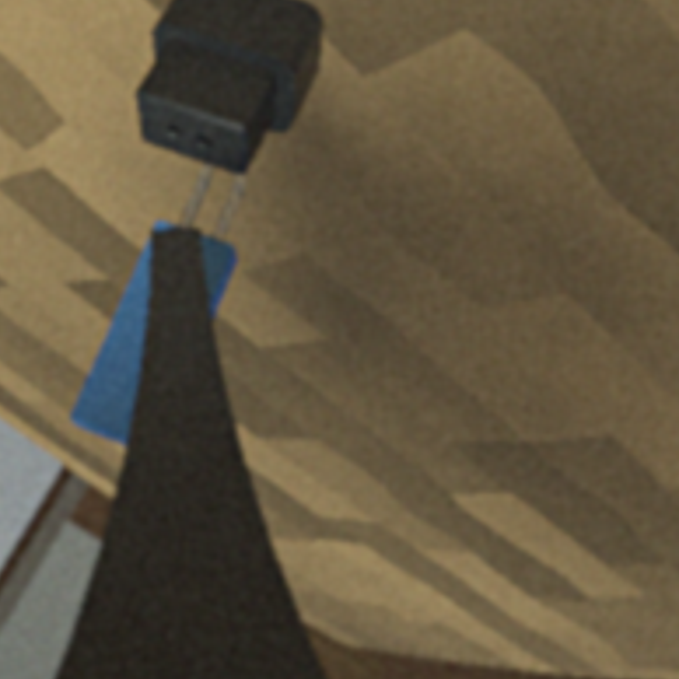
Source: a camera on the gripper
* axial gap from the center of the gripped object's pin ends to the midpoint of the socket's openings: 2.8 mm
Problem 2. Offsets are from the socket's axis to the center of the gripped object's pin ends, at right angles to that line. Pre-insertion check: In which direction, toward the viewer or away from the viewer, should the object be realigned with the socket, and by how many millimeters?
Away from the viewer, 1.8 mm
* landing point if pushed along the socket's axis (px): (236, 152)
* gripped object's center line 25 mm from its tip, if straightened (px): (105, 385)
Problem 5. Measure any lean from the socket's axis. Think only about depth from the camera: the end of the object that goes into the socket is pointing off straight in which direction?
Toward the camera
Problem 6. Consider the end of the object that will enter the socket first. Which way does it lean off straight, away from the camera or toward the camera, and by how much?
Toward the camera, 11°
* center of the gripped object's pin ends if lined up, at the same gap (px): (177, 157)
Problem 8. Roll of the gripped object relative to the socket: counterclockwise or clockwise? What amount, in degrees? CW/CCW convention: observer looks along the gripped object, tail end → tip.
Can't tell exactly from this view: somewhere between 30 degrees clockwise and 3 degrees counterclockwise. I'd look again from closer, or from another side.
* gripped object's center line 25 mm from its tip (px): (126, 407)
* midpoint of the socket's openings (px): (189, 136)
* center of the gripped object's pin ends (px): (225, 173)
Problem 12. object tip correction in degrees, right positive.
6
